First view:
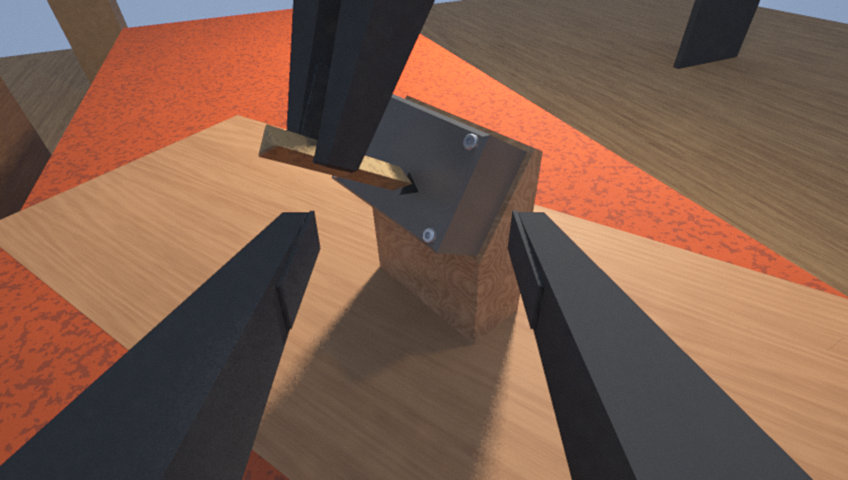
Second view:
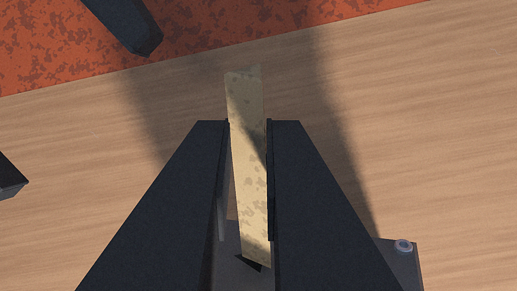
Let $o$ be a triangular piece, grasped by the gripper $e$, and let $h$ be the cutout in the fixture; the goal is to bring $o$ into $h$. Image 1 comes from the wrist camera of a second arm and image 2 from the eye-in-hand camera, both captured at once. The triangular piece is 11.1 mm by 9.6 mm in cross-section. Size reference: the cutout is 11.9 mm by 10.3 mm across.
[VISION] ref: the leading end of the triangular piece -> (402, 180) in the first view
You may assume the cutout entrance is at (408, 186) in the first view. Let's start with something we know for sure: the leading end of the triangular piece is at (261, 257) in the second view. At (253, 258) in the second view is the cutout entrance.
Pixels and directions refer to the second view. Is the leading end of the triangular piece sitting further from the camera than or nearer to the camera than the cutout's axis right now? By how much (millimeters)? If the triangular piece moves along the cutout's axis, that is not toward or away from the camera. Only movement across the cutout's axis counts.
Nearer, 2 mm
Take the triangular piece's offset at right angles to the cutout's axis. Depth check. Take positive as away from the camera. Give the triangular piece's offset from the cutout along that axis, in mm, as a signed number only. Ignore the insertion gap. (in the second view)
-2
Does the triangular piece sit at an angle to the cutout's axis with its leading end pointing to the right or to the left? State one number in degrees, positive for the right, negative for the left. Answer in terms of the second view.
3
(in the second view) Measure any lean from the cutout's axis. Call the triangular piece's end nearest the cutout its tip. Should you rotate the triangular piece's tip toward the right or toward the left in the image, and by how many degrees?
Toward the left, 3°
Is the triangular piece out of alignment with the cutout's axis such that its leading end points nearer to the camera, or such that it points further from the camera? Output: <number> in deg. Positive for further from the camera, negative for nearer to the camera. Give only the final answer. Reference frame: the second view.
2
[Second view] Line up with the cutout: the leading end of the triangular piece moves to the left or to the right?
Left
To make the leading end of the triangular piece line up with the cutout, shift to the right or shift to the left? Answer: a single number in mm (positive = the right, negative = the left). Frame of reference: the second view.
-3
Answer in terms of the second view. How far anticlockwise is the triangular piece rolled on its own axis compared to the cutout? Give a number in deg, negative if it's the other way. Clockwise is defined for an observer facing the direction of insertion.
10
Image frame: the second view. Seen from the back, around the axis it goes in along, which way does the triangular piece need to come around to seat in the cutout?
Clockwise
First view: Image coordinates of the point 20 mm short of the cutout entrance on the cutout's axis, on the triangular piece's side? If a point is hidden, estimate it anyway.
(376, 178)
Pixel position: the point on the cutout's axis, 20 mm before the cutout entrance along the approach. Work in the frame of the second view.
(252, 214)
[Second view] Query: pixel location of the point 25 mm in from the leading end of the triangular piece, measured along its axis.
(257, 201)
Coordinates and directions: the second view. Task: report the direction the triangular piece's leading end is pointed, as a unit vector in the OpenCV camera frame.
[0.05, 0.82, 0.58]
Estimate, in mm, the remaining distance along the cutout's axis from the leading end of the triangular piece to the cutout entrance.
2 mm
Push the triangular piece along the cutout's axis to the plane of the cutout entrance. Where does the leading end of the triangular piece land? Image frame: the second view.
(261, 261)
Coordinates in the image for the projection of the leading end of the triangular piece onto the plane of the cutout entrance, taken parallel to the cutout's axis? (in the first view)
(405, 181)
